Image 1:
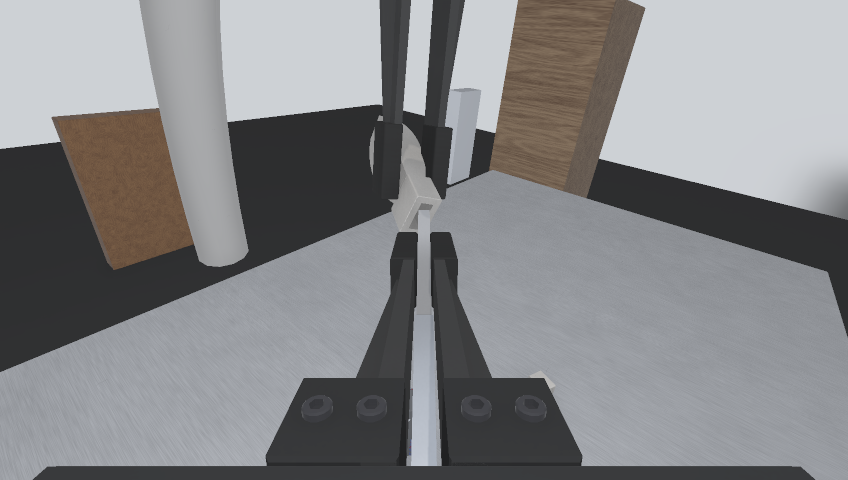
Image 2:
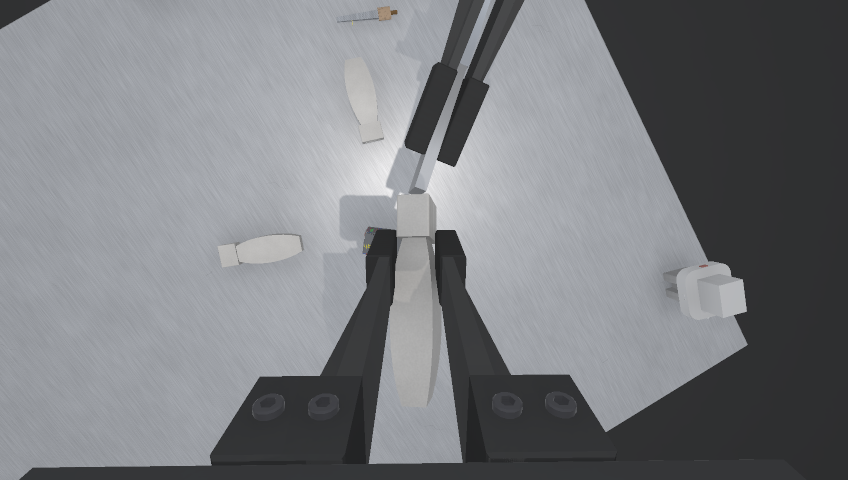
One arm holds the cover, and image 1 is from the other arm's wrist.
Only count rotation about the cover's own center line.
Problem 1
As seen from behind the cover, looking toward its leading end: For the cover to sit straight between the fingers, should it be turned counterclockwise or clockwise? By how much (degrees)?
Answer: Clockwise, 11°
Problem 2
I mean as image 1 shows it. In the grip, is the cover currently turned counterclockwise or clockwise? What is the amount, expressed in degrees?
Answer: Clockwise, 11°
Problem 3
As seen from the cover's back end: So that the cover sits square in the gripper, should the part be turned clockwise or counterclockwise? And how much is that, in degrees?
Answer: Clockwise, 11°
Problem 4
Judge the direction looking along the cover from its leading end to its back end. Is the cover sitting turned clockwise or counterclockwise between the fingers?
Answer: Clockwise
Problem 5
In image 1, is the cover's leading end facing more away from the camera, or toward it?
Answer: Toward
